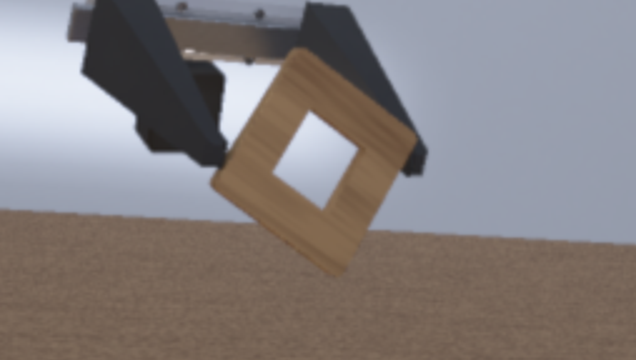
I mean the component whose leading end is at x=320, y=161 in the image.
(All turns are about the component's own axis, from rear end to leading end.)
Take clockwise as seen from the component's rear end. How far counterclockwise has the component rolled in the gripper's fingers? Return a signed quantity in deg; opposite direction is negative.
30
